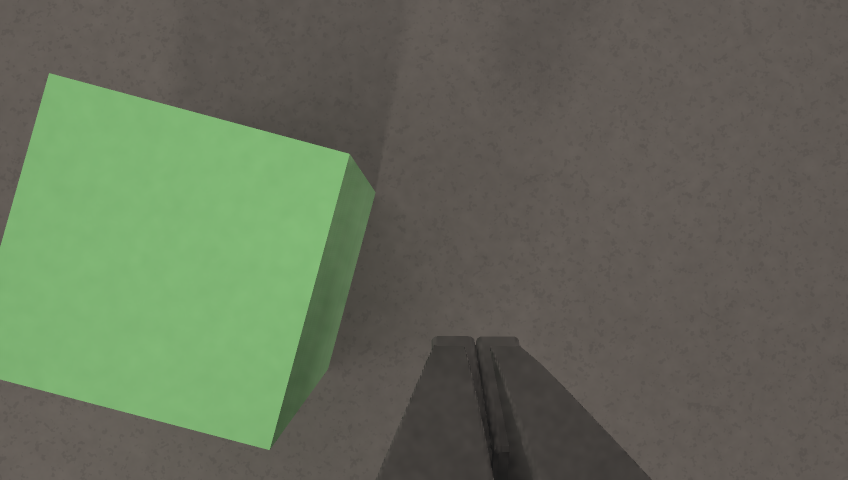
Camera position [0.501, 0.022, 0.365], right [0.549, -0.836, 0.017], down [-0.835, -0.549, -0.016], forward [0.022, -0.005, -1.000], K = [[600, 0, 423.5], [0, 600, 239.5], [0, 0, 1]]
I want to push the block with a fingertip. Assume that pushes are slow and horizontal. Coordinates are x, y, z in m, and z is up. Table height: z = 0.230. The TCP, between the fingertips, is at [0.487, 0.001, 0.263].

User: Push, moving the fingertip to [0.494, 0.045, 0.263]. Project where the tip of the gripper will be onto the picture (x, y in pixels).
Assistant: [275, 207]

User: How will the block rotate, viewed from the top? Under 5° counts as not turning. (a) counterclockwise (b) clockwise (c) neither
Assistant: a

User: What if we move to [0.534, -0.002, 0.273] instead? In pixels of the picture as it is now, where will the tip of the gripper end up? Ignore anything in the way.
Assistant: [658, 157]

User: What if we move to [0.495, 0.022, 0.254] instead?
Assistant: [397, 276]

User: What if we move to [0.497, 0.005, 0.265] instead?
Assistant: [483, 326]

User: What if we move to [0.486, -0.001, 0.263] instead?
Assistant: [480, 399]
